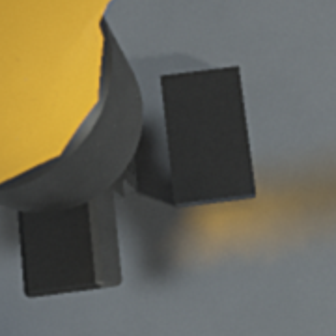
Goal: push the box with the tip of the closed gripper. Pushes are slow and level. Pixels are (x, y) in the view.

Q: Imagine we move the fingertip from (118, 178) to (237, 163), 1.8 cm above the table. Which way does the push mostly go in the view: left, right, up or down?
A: right

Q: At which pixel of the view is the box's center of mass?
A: (208, 137)

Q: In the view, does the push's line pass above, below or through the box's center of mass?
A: Below it

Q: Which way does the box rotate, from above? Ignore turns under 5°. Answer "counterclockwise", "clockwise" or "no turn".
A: counterclockwise
